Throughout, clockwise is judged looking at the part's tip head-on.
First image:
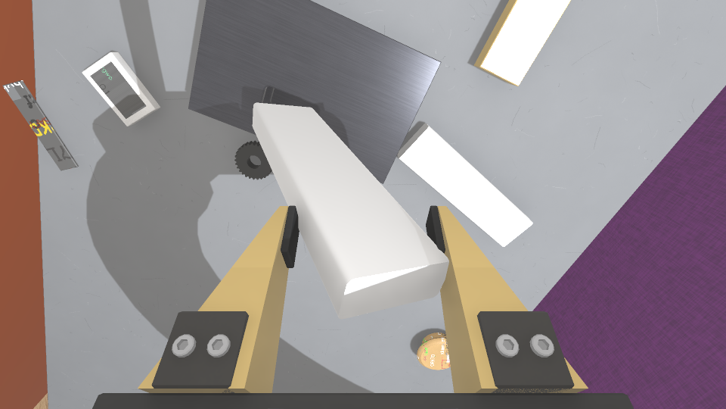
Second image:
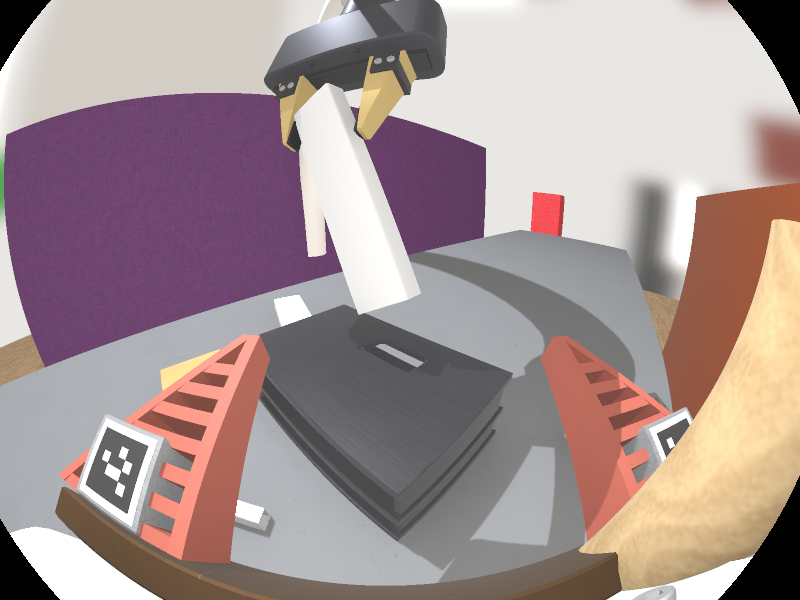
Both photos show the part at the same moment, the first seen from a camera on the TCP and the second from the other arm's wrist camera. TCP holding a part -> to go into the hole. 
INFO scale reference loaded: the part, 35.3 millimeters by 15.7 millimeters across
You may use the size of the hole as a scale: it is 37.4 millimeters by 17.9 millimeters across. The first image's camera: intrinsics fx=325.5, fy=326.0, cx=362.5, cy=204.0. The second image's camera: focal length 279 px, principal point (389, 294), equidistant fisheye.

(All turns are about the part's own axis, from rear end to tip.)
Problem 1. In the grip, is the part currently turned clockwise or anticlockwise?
Anticlockwise
